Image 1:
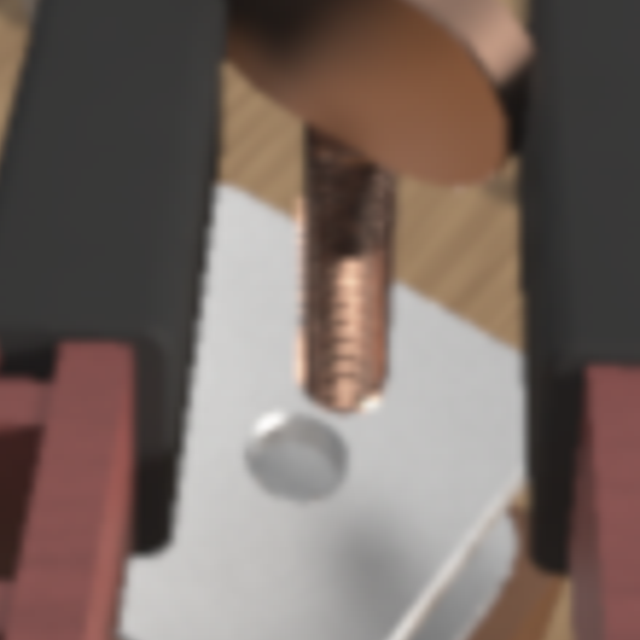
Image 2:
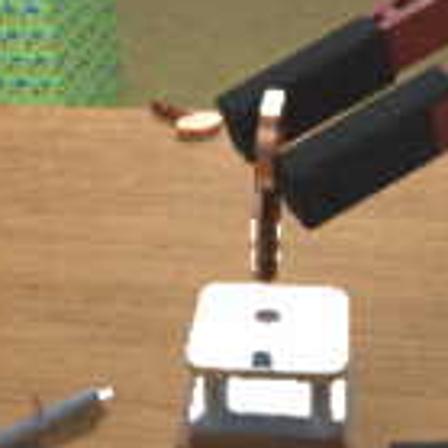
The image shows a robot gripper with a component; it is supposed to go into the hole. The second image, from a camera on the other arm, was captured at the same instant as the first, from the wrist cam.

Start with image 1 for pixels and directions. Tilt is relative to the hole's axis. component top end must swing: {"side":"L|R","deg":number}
{"side":"R","deg":5}
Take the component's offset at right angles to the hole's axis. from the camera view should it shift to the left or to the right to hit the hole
to the left
